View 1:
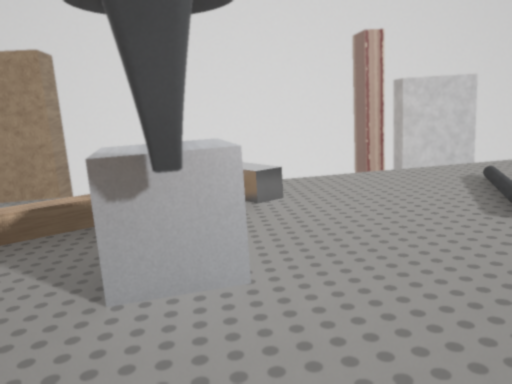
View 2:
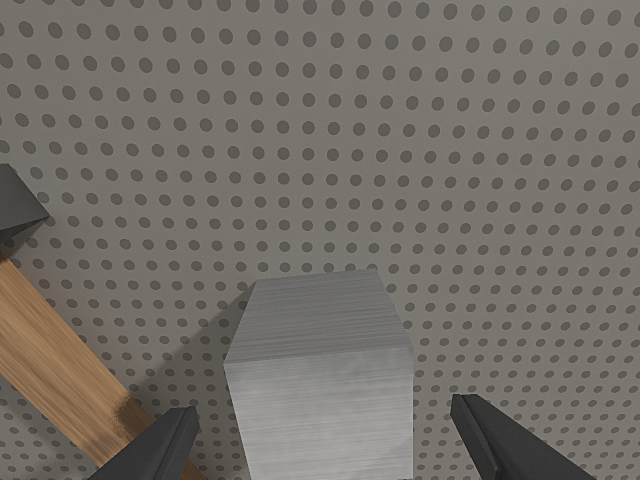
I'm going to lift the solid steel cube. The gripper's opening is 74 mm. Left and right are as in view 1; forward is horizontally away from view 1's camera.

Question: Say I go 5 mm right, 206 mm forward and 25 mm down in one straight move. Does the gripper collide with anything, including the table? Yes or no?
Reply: Yes
